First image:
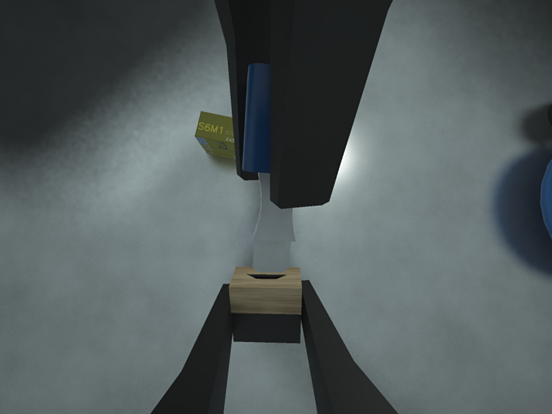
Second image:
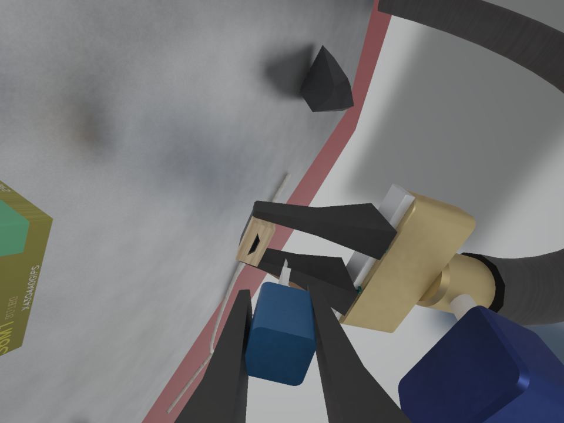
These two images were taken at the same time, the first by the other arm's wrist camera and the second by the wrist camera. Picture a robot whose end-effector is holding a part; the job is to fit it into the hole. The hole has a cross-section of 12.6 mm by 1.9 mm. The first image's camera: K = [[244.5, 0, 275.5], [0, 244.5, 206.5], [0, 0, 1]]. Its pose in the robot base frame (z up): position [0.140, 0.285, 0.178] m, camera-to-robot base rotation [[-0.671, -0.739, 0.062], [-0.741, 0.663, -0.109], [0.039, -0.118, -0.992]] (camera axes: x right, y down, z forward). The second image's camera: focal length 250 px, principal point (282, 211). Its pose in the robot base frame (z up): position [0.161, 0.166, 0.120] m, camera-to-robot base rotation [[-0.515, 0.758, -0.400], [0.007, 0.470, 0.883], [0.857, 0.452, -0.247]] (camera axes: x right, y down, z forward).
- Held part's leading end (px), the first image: (270, 271)
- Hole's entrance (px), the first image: (266, 276)
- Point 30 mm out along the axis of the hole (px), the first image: (264, 201)
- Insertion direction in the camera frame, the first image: [0.01, 0.94, 0.33]
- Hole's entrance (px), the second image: (254, 245)
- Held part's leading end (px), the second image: (284, 266)
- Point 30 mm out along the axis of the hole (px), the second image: (249, 284)
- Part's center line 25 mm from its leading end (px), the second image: (282, 298)
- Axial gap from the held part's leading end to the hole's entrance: 1.32 cm
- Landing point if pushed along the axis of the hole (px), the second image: (283, 251)
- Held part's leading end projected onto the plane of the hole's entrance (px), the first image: (271, 307)
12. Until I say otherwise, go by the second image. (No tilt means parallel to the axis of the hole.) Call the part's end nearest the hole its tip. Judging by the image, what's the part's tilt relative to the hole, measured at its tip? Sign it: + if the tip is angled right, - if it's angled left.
4°
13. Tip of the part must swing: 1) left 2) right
1
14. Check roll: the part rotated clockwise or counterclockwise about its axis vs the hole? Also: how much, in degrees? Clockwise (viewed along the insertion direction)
10° counterclockwise
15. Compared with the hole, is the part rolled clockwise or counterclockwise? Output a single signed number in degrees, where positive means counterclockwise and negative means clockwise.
10
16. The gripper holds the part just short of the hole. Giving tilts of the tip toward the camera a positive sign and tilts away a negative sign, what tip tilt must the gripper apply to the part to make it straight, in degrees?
+7°
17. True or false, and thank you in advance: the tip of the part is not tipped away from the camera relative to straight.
False
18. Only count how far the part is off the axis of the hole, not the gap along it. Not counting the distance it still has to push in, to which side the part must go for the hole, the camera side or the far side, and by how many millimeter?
To the camera side, 3.2 mm.
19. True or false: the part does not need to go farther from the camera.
True
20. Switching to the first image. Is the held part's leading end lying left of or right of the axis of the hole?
Right
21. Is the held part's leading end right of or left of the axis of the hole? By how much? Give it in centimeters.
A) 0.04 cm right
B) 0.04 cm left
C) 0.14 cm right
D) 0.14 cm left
C
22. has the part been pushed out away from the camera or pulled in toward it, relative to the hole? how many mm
pulled in toward the camera, 16.3 mm
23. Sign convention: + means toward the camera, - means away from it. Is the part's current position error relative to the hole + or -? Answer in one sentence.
The error is +.
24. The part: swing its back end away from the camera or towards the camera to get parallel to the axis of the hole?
Towards
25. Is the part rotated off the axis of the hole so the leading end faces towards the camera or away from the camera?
Towards
